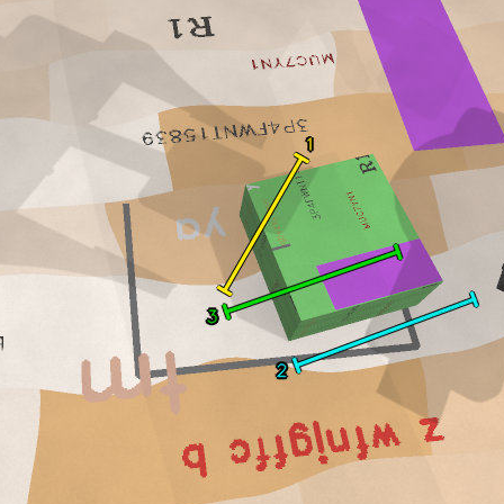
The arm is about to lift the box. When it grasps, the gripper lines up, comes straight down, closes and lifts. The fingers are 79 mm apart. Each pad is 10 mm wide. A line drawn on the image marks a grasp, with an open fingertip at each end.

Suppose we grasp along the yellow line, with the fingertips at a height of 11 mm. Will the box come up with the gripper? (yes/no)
no
